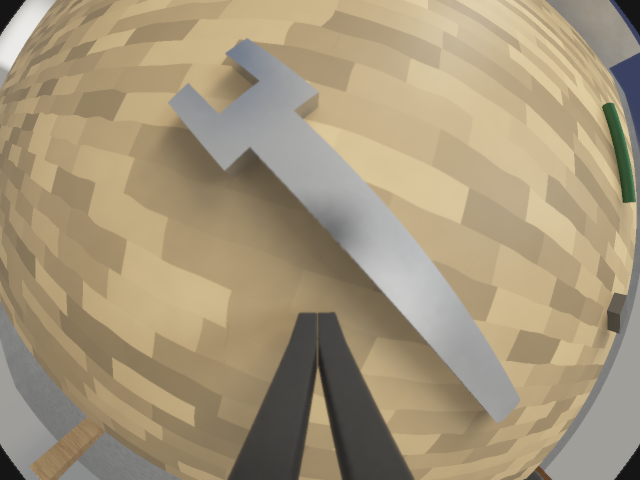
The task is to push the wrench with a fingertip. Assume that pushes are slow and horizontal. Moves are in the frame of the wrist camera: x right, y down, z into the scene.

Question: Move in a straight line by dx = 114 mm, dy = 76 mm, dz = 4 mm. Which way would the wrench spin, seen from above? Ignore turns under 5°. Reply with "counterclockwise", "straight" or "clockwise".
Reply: straight

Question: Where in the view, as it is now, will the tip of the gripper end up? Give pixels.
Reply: [494, 410]
